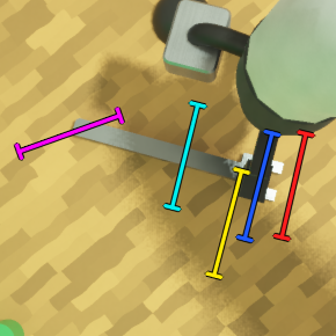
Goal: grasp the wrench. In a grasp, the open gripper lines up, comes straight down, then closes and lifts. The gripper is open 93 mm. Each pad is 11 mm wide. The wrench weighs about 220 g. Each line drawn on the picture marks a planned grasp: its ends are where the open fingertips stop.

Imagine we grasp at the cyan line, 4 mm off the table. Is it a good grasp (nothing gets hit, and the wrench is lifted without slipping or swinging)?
Yes.
